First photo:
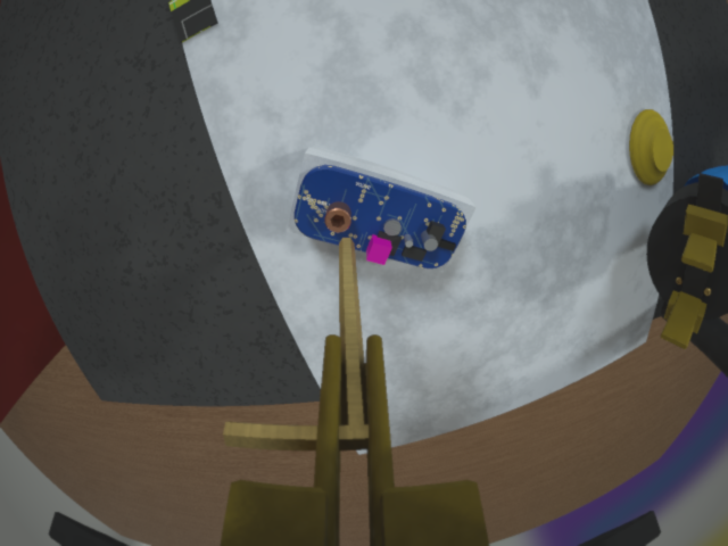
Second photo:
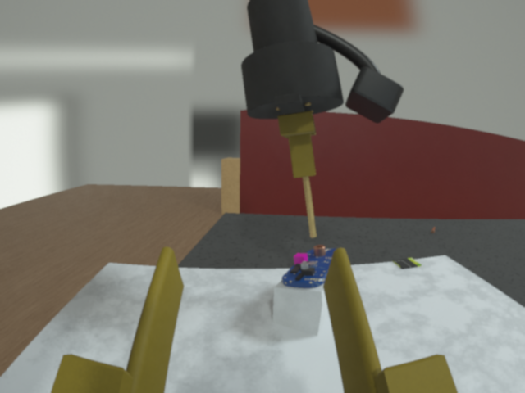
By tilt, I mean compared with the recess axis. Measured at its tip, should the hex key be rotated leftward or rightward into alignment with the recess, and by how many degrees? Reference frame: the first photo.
Rightward, 2.8°

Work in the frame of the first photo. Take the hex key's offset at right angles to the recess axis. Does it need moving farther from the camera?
No.

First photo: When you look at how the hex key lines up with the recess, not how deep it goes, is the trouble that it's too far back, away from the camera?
Yes

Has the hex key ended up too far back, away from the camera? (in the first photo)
Yes

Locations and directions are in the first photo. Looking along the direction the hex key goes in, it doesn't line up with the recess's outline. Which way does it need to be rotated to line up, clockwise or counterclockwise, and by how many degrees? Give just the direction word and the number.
clockwise 16.3

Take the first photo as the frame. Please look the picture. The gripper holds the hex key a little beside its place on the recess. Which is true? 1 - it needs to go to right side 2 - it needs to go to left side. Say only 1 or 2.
2

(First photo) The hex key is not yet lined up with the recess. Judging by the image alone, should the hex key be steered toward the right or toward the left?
Toward the left
